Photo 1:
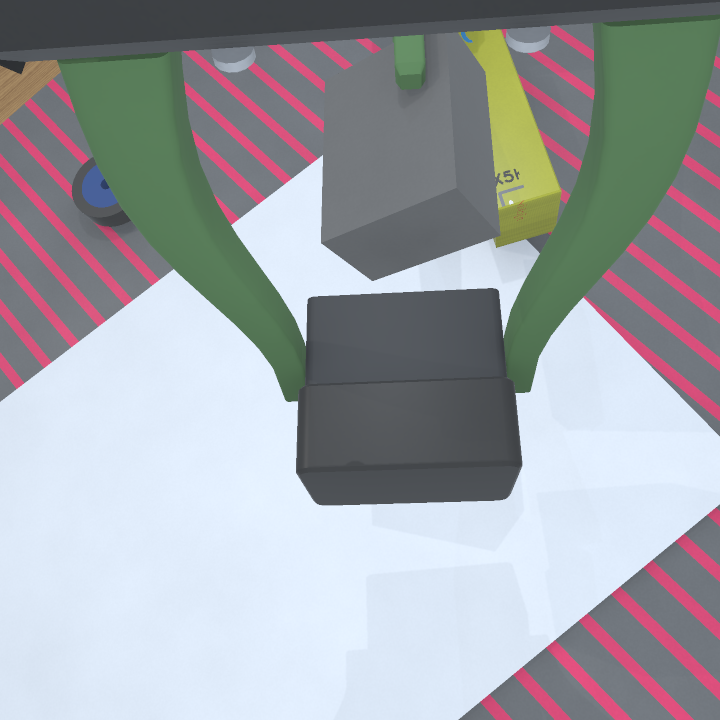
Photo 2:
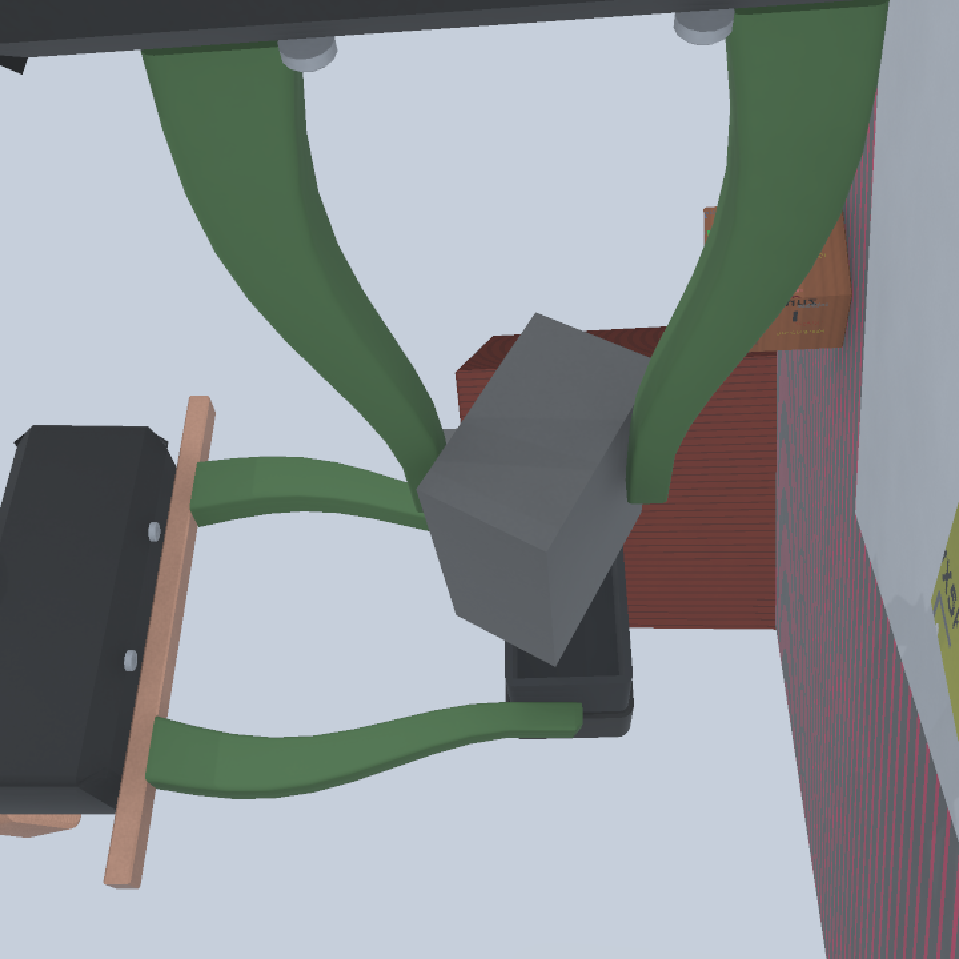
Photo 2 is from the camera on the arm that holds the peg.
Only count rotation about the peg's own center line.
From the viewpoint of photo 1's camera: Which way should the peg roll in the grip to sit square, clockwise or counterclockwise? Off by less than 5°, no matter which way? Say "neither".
clockwise
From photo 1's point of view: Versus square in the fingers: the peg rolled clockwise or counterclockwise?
counterclockwise
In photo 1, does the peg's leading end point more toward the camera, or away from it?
toward
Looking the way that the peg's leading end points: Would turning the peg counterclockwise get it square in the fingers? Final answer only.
yes
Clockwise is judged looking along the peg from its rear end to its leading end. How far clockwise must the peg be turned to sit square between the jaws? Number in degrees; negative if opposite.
-30.2
